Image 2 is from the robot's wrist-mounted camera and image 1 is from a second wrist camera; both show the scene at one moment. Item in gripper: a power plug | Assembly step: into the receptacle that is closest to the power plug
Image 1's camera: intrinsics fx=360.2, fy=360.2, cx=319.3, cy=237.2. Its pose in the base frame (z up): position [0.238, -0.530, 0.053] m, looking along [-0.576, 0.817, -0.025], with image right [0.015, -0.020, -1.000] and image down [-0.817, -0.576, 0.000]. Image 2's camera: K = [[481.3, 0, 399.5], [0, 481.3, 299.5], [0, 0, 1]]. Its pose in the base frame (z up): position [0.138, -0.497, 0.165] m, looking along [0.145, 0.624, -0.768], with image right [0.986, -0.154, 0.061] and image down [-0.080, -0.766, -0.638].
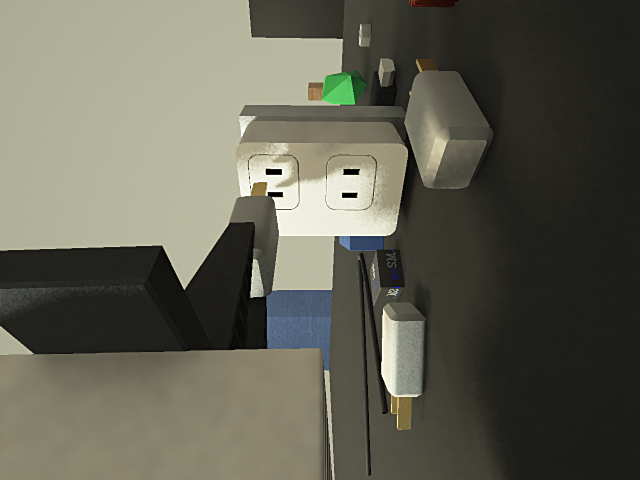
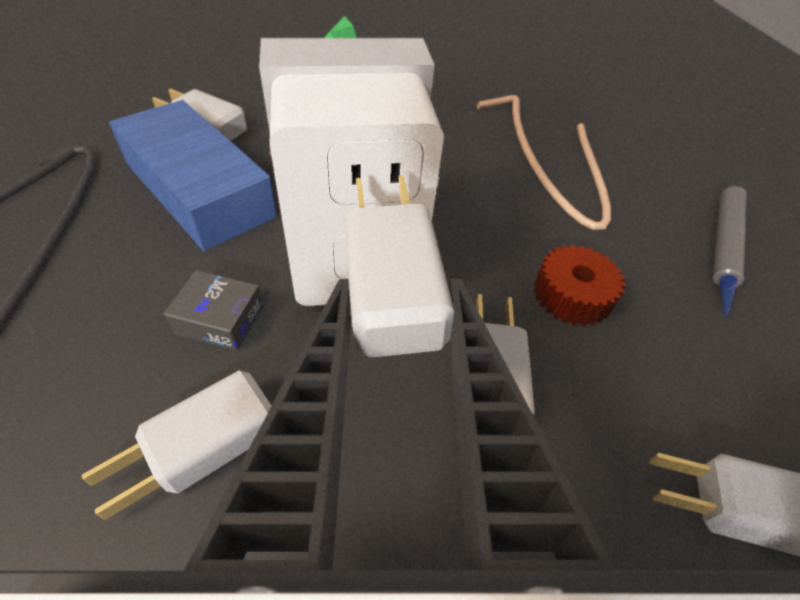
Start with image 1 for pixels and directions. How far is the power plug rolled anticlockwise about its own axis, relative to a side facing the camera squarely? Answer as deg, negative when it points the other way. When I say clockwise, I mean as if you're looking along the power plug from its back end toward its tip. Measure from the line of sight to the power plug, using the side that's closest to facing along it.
18
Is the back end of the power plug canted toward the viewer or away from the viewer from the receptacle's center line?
away
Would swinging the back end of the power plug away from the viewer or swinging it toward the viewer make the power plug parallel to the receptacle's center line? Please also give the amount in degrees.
toward, 2°
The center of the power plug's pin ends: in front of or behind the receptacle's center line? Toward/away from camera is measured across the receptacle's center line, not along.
behind
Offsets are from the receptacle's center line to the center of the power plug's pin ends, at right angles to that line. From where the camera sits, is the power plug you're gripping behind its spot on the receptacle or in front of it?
Behind
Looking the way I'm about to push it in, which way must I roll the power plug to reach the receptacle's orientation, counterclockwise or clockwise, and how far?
Clockwise, 3°.
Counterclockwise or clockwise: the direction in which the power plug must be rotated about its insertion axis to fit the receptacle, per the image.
clockwise
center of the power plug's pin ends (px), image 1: [262, 195]
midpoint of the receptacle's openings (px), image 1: [274, 183]
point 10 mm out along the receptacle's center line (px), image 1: [272, 193]
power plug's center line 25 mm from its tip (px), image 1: [256, 225]
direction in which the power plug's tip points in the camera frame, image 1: [-0.02, -0.60, 0.80]
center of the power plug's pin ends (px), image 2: [380, 184]
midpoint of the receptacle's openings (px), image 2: [375, 174]
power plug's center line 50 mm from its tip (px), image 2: [401, 314]
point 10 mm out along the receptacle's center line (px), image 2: [379, 193]
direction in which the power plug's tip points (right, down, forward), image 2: [-0.12, -0.77, 0.63]
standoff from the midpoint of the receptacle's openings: 11.7 mm
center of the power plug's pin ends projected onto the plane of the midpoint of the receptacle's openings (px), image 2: [375, 161]
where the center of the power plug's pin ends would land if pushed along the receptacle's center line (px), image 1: [265, 183]
